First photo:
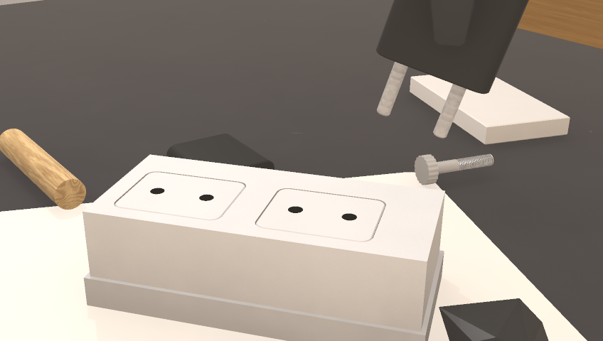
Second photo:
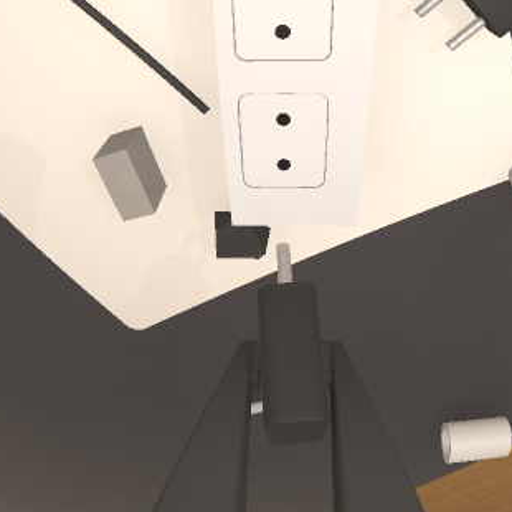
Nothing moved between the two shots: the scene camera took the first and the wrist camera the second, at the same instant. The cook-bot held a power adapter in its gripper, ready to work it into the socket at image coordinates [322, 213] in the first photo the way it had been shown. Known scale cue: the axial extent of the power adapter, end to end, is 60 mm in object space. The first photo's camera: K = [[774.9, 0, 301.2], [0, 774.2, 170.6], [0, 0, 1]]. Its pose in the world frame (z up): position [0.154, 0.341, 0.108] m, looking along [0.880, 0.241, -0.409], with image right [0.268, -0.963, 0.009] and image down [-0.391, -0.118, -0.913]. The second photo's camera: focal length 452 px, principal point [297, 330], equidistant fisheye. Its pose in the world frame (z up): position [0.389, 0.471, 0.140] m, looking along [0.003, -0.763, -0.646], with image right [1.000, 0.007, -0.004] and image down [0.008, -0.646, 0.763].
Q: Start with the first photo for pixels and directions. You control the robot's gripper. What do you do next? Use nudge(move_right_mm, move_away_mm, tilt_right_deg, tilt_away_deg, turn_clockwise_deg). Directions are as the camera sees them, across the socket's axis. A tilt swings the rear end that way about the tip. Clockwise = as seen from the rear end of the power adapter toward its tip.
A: nudge(-27.6, 4.5, -17, -2, 0)
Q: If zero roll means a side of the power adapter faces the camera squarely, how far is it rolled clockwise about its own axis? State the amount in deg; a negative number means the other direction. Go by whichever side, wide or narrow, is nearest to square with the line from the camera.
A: 1
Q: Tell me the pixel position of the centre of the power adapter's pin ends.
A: [410, 124]
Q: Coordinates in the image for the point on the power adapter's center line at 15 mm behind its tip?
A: [428, 81]
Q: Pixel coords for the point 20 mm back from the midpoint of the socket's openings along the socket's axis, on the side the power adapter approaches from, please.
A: [323, 159]
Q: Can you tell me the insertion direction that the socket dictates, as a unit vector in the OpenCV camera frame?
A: [-0.01, 0.91, 0.41]
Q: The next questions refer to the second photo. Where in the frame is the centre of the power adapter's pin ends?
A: [283, 261]
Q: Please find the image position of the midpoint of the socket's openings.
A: [283, 142]
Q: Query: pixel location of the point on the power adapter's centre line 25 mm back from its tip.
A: [288, 326]
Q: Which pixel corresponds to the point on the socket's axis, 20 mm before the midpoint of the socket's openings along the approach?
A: [281, 168]
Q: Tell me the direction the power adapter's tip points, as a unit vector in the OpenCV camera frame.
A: [-0.08, -0.91, 0.40]
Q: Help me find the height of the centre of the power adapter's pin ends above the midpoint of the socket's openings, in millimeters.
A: 35 mm
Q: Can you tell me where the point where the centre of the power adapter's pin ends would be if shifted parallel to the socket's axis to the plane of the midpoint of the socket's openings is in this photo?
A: [285, 204]
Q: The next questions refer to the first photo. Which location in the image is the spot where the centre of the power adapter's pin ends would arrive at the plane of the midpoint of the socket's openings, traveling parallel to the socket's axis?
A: [403, 223]
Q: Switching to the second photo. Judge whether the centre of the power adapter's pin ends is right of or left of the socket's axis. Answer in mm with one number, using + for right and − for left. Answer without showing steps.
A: 2
